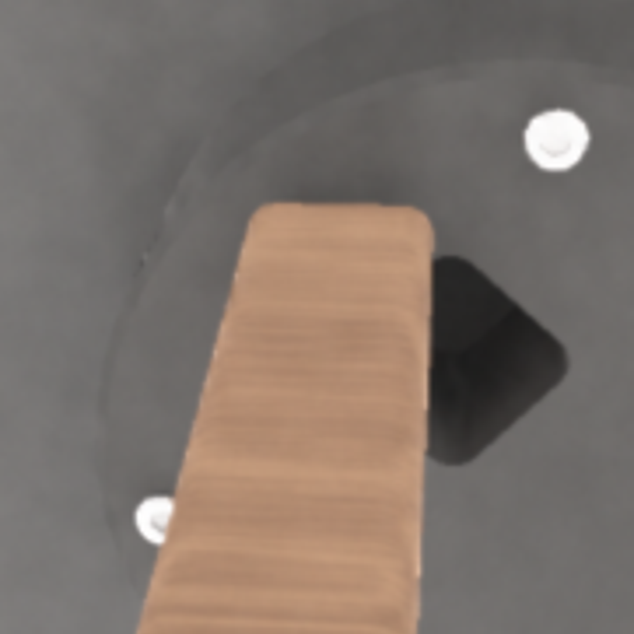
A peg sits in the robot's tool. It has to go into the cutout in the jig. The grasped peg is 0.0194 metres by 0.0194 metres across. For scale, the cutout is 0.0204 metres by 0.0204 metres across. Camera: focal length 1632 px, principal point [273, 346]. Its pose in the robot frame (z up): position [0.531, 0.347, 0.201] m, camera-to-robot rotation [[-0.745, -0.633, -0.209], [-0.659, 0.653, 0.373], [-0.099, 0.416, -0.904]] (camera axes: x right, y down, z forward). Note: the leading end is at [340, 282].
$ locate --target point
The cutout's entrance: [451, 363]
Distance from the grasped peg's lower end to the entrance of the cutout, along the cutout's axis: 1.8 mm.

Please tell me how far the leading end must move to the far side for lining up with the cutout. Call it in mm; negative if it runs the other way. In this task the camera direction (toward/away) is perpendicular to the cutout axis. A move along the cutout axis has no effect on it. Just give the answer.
9.6
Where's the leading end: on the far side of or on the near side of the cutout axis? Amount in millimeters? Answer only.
9.6 mm to the near side
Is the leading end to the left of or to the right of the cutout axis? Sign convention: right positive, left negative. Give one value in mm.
-12.7
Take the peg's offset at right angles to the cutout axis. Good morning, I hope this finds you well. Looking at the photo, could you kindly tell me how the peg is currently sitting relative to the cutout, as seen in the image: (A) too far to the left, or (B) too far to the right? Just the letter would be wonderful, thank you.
A
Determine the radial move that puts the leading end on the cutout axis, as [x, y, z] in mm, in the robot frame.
[-15.9, -0.7, 0.0]
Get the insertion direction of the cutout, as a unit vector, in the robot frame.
[0.00, 0.00, -1.00]
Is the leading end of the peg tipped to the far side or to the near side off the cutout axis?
near side
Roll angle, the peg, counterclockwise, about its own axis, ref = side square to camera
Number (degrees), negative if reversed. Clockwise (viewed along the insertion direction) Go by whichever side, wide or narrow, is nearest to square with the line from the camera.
8
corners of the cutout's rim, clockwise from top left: [321, 365], [449, 242], [583, 362], [453, 477]
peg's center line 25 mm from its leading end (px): [323, 402]
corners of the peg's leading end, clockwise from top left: [260, 208], [421, 212], [418, 353], [264, 348]
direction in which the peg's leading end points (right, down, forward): [0.10, -0.49, 0.87]
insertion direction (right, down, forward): [0.10, -0.42, 0.90]
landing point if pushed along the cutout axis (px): [341, 275]
